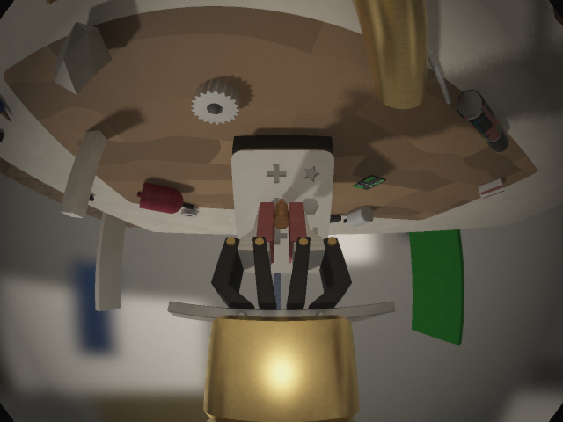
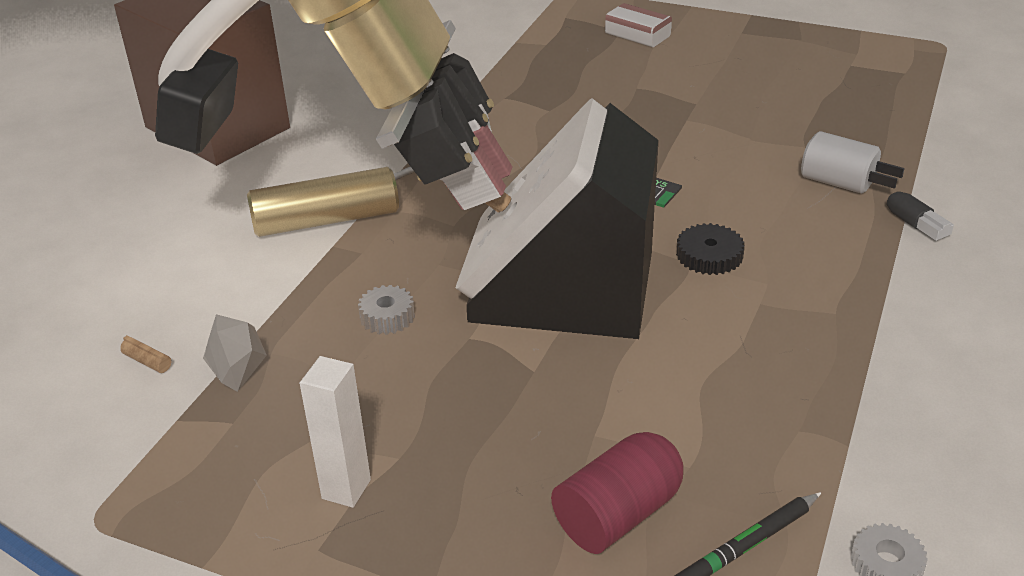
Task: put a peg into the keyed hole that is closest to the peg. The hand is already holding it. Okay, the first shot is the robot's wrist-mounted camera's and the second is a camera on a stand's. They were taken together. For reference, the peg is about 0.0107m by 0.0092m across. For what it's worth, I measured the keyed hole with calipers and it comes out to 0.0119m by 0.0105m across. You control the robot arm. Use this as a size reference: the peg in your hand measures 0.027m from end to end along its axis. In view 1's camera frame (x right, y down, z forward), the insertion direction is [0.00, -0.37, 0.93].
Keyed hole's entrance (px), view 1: (276, 206)
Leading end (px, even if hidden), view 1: (281, 206)
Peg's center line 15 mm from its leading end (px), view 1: (281, 214)
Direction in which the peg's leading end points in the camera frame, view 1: [0.00, -0.37, 0.93]
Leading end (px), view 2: (506, 204)
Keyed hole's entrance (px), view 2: (510, 210)
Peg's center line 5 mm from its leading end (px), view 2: (498, 199)
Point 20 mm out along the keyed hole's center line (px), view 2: (479, 187)
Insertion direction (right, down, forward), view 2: [0.79, 0.55, 0.25]
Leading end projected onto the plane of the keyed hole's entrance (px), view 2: (510, 207)
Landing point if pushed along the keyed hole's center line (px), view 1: (281, 205)
